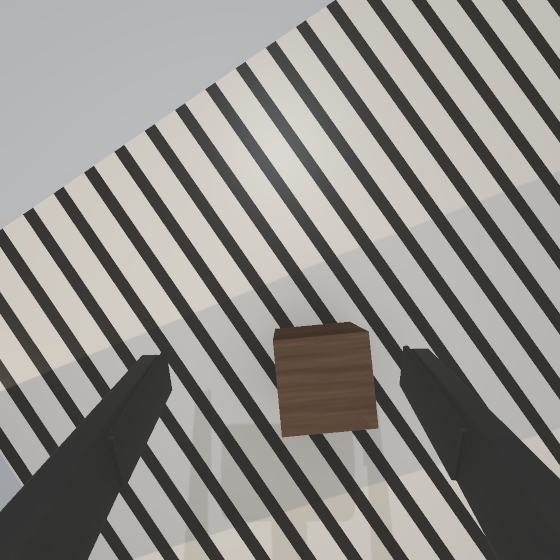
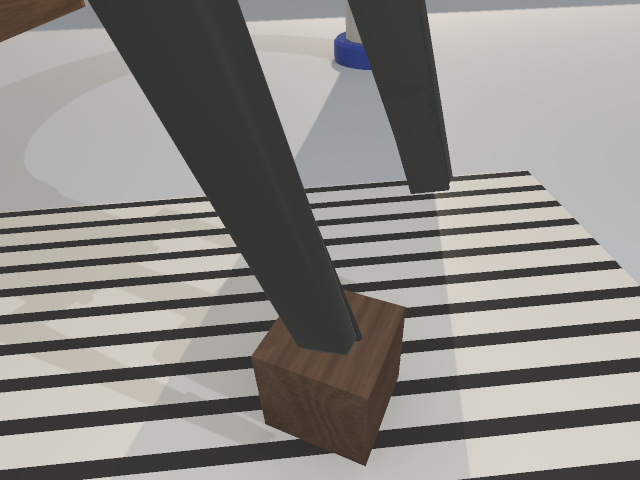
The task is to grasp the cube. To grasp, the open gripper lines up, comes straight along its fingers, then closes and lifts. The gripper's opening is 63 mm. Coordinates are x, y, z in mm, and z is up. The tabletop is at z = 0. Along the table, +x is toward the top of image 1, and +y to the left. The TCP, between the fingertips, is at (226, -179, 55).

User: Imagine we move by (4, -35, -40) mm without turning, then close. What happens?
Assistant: A finger hits the cube on the way in.
